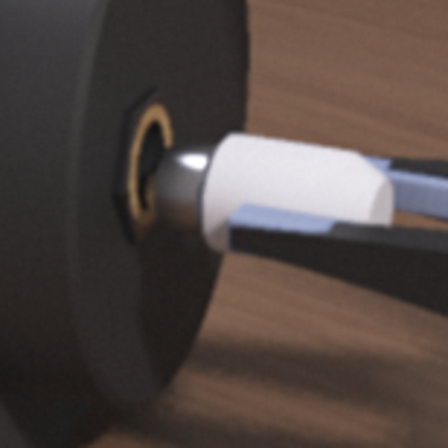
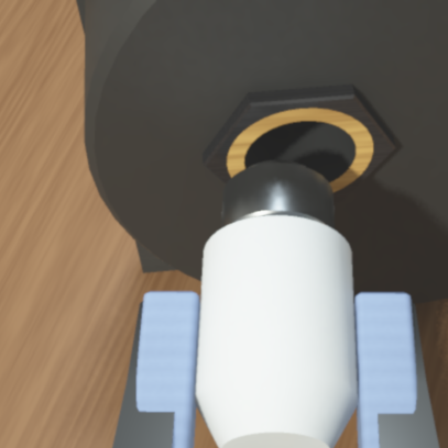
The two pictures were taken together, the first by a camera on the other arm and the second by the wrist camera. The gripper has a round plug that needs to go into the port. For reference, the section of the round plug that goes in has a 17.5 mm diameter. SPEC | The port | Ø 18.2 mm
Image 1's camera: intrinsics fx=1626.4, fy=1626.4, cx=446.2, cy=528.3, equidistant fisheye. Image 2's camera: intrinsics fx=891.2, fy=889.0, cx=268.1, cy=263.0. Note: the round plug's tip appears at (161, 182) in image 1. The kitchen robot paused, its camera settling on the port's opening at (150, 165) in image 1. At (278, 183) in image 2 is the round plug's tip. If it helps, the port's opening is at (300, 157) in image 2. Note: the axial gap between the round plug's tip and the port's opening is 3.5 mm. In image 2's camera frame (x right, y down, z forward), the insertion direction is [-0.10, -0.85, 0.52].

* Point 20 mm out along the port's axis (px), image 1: (248, 175)
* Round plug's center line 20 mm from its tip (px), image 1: (256, 197)
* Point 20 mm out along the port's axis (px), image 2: (316, 263)
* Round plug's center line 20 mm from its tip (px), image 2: (277, 291)
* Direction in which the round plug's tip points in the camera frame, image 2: [0.01, -0.85, 0.52]
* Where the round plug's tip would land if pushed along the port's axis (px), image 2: (275, 166)
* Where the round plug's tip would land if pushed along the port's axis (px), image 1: (143, 180)

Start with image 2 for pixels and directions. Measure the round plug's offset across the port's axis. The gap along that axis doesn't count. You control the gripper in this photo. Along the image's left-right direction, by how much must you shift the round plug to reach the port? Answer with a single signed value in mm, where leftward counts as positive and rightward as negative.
-4.1 mm

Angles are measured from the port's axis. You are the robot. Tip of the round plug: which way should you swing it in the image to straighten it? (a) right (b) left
b

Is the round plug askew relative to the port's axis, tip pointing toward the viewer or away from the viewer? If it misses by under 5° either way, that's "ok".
ok

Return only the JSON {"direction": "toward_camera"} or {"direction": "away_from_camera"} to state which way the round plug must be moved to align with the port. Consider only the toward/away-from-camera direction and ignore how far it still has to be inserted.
{"direction": "toward_camera"}

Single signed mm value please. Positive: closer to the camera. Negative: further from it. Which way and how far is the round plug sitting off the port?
-1.3
